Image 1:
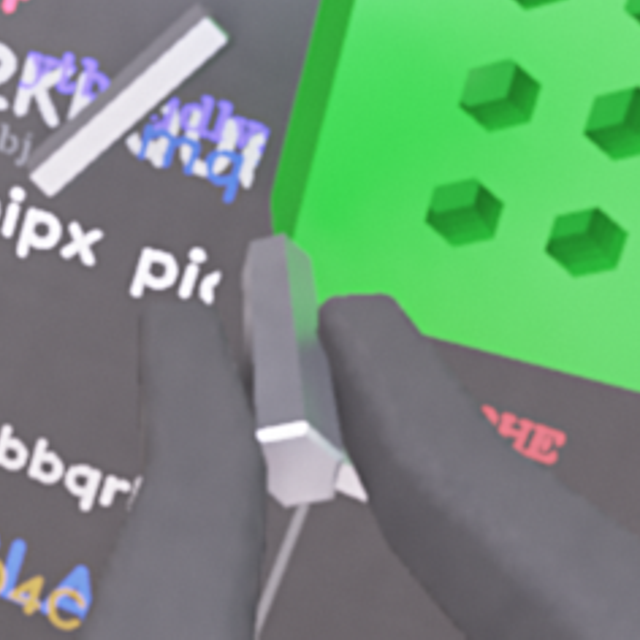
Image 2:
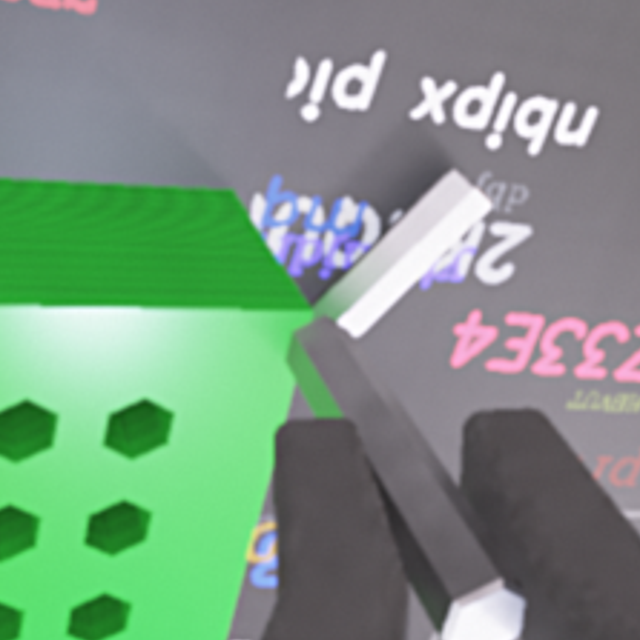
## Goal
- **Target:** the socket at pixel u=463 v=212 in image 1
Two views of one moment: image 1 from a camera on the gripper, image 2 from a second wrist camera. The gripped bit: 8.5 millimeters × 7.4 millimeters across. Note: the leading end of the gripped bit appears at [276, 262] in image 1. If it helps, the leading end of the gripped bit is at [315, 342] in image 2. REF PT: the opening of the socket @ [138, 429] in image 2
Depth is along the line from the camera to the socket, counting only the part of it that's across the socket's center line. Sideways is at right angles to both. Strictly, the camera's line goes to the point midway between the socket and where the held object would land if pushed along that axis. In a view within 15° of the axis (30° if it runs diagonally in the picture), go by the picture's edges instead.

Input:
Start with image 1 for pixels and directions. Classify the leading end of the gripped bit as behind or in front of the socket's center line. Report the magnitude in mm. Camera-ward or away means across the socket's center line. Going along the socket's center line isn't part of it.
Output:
1.3 mm behind

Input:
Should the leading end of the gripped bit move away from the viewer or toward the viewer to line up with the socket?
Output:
Toward

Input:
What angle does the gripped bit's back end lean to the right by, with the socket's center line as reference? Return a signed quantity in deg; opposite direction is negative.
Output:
0.0

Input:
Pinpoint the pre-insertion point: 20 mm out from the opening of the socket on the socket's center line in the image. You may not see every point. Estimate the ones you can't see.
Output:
[511, 297]

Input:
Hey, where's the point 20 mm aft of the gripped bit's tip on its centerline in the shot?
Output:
[284, 352]

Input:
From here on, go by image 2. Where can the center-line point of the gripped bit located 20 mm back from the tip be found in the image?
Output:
[392, 465]

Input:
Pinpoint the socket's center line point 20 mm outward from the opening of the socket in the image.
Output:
[183, 569]

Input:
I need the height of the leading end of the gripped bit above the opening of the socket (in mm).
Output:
0.2

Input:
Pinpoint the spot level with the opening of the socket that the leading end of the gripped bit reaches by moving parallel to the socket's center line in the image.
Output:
[315, 341]

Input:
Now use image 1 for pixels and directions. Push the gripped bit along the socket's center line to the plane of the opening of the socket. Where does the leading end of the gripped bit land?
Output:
[276, 262]
